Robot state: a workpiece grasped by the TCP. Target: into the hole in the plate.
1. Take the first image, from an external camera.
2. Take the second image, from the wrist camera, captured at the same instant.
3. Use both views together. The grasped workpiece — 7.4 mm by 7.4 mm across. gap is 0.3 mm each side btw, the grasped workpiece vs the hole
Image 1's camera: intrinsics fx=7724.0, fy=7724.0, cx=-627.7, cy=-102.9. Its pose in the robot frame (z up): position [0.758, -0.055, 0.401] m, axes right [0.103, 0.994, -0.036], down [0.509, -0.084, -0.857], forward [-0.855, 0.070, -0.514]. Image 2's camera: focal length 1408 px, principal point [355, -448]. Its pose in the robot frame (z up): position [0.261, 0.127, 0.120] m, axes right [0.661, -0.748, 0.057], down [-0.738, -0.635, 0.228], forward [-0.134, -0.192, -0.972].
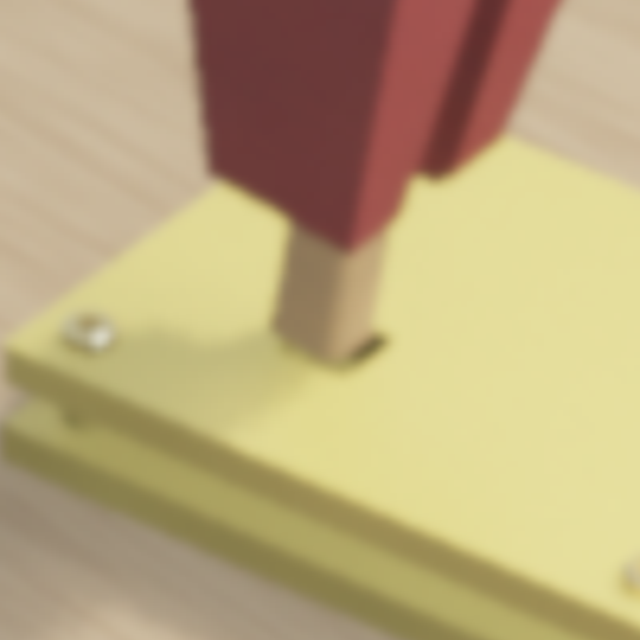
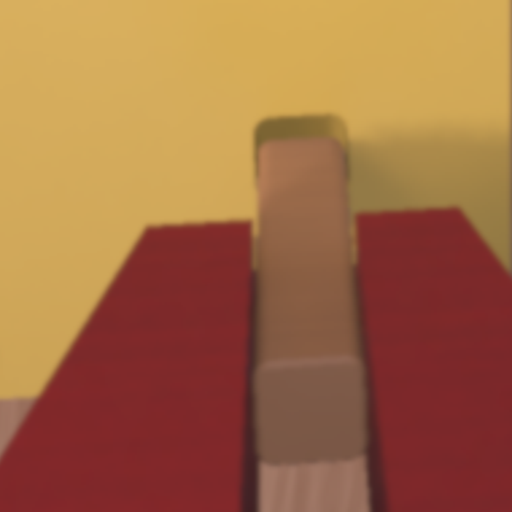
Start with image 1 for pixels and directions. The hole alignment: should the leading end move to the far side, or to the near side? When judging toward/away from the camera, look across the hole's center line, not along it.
Near side
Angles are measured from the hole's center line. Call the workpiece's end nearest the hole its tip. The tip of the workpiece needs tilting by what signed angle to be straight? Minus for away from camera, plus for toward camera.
+4.6°
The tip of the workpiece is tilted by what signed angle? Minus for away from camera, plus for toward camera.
-4.6°
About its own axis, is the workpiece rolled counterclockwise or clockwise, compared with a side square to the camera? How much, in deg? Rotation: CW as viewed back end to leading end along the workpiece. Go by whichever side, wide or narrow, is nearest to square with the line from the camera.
Hard to tell from this view: probably between 39.0° clockwise and 7.0° clockwise. A closer look or another angle would help.
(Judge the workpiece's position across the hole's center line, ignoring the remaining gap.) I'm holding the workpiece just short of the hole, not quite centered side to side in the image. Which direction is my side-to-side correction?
Rightward.
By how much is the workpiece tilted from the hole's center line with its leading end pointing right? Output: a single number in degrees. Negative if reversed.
-6.4
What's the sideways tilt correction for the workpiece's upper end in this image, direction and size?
Left, 6.4°
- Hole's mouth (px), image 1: [334, 342]
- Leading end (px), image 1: [320, 330]
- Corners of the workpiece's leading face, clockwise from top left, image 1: [262, 330], [311, 293], [378, 331], [330, 368]
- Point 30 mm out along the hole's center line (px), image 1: [344, 56]
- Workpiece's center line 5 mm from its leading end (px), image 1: [328, 287]
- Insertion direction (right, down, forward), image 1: [0.04, 0.86, 0.51]
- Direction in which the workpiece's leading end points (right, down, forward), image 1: [-0.06, 0.80, 0.59]
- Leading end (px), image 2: [302, 177]
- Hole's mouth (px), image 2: [302, 157]
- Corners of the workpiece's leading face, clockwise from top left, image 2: [258, 139], [343, 134], [346, 215], [261, 221]
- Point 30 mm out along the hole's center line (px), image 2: [310, 449]
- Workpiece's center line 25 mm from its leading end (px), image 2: [309, 370]
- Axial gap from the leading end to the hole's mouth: 0.6 mm
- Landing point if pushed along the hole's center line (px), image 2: [302, 173]
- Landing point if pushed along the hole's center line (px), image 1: [320, 336]
